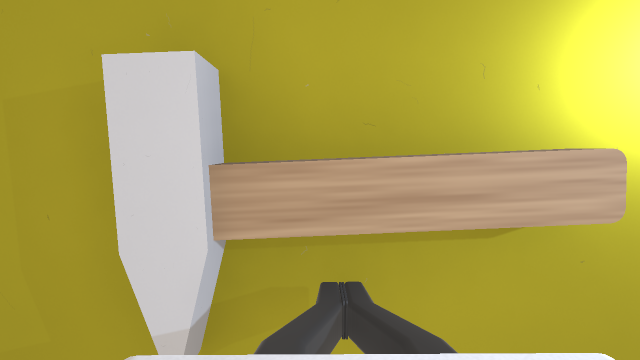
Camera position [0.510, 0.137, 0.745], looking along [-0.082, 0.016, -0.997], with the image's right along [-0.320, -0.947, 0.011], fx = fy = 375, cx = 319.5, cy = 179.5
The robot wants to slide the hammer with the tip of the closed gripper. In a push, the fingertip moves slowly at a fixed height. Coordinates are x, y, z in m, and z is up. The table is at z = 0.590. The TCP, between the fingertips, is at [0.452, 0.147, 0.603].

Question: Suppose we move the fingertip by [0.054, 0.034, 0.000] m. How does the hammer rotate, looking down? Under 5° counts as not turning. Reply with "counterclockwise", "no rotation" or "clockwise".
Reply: counterclockwise
